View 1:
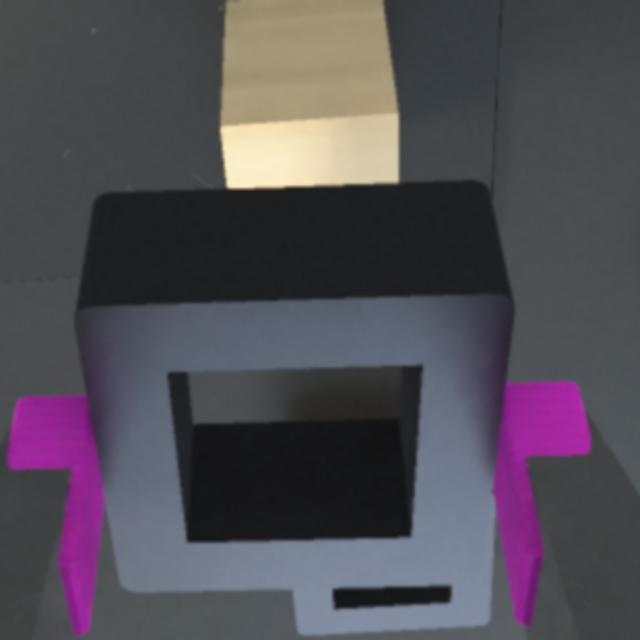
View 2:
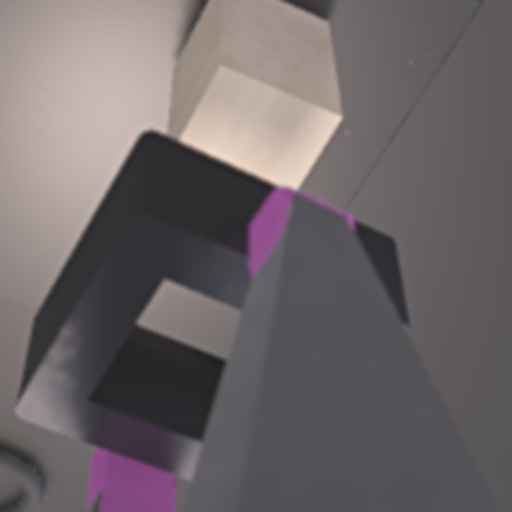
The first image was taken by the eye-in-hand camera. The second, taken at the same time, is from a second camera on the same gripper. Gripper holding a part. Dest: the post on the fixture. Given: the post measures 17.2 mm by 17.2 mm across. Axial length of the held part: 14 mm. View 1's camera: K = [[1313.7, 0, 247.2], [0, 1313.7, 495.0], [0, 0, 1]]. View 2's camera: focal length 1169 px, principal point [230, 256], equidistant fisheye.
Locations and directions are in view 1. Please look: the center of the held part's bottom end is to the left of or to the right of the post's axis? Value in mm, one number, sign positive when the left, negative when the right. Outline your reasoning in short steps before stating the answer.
Leading end at [293, 340], post at [313, 196]
Gap along the axis ≈ 28.3 mm
Pushed straight on, it lands at [289, 159]
Its miss has a component of 23.4 px to the left
Scale that way ≈ 9.99 px/mm
Offset = 23.4 / 9.99 = 2.3 mm
Answer: 2.3
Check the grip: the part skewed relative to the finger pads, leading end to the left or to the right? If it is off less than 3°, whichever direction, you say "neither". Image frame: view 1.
neither
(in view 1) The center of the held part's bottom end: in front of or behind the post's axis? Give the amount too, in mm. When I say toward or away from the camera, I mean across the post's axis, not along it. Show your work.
View 1: leading end at [293, 340], post at [313, 196]
View 2: leading end at [209, 283], post at [251, 143]
Let g be the gap along the axis, d the offset away from view 1's camera, and s the offset to the right in view 1
s ≈ -2.3 mm
In view 1 it looks 11.7 mm out along the axis: 0.55 g + 0.84 d + 0.01 s = 11.7
In view 2 it looks -5.0 mm across the axis (right is positive): 0.88 d + 0.48 s = -5.0
Solving: g = 28.1 mm, d = -4.4 mm
Answer: 4.4 mm in front
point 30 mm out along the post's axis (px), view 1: [323, 392]
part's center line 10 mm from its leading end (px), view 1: [295, 421]
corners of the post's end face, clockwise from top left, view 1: [220, 126], [398, 113], [399, 260], [237, 271]
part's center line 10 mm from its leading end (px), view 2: [207, 345]
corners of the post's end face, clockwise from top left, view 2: [220, 65], [342, 117], [280, 214], [163, 168]
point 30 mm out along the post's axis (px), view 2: [254, 293]
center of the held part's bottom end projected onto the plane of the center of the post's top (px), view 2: [213, 143]
